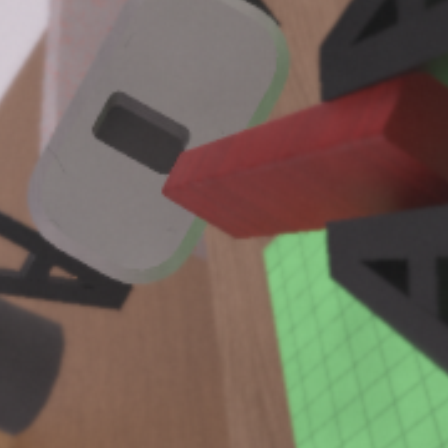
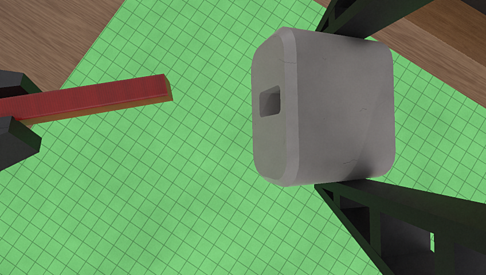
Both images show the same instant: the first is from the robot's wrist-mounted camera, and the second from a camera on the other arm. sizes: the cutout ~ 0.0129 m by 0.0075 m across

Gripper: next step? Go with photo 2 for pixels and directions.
Swing the held peg's tail end 12 degrees up in the image and 11 degrees towards the camera, pivoting on its tip. Move the held peg 3 mm down in the image and 12 mm towards the camera. Then push it straight in.

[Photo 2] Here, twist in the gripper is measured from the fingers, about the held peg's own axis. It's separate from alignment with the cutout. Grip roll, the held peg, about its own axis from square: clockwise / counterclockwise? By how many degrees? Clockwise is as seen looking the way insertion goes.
32 degrees clockwise
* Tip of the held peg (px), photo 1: (211, 195)
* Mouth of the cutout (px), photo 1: (141, 133)
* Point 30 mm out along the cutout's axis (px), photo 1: (150, 107)
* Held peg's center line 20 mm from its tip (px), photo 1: (286, 179)
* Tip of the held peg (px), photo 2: (168, 88)
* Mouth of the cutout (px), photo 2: (268, 102)
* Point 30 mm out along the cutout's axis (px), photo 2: (155, 98)
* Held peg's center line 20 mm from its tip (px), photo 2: (94, 100)
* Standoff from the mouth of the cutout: 26 mm
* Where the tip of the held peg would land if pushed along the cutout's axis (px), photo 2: (252, 92)
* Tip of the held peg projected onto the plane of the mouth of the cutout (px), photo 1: (193, 202)
